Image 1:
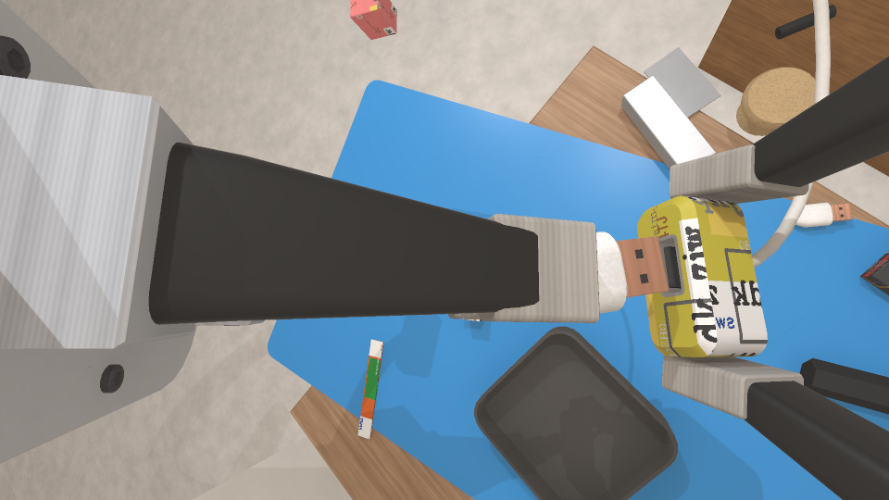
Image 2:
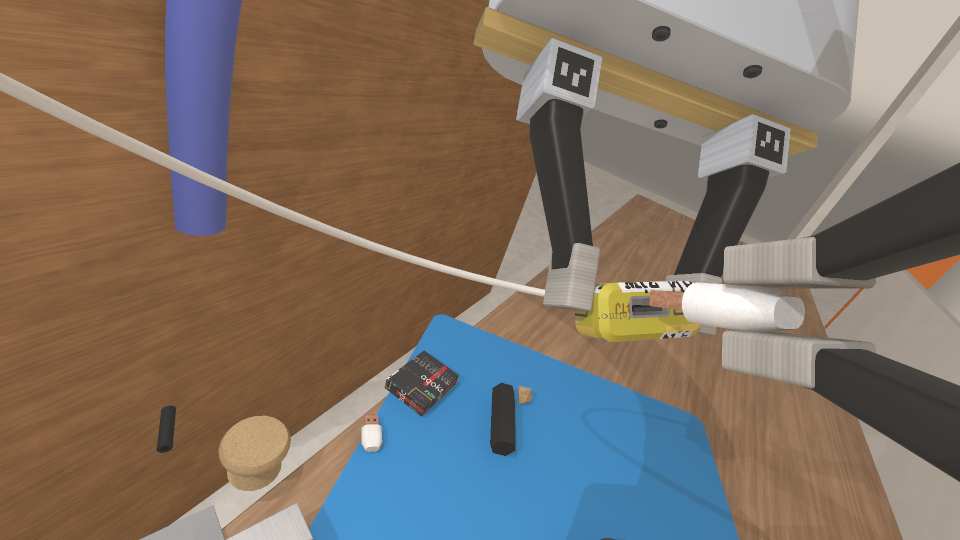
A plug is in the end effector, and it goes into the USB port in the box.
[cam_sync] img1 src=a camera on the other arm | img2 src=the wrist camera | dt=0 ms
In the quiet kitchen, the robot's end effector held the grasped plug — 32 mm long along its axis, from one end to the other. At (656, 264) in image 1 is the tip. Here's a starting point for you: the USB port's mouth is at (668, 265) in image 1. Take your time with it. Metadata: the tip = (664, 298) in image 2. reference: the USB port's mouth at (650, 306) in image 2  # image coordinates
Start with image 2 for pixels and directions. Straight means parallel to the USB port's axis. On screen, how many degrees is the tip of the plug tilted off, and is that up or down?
3°, up
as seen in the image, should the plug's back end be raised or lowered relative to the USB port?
it should be raised.
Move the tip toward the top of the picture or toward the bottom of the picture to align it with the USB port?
down
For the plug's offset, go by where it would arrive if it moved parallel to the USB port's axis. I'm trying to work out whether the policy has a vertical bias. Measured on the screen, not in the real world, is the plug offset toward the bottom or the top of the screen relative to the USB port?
Top
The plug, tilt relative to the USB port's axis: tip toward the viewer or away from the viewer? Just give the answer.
toward
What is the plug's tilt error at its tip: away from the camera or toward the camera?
The tip is off by 9° toward the camera.
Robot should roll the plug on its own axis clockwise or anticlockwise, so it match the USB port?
anticlockwise
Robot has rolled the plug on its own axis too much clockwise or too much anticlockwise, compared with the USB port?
clockwise
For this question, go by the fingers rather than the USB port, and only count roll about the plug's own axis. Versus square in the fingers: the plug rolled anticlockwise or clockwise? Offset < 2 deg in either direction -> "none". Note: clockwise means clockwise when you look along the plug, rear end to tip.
none
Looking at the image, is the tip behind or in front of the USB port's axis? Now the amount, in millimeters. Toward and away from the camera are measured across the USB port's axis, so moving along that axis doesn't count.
0.2 mm behind
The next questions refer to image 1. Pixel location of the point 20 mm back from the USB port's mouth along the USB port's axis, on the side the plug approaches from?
(594, 261)
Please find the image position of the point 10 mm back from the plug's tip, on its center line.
(617, 269)
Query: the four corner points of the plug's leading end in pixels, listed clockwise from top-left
(643, 239), (658, 235), (670, 291), (654, 291)
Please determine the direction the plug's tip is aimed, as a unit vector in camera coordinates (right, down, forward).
[0.97, -0.11, 0.23]
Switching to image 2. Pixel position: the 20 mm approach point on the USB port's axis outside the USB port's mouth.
(703, 309)
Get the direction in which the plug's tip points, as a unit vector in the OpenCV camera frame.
[-0.42, -0.03, 0.91]
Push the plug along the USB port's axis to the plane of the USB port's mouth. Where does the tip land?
(650, 298)
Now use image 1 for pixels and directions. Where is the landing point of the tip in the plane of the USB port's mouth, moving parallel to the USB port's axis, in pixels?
(677, 265)
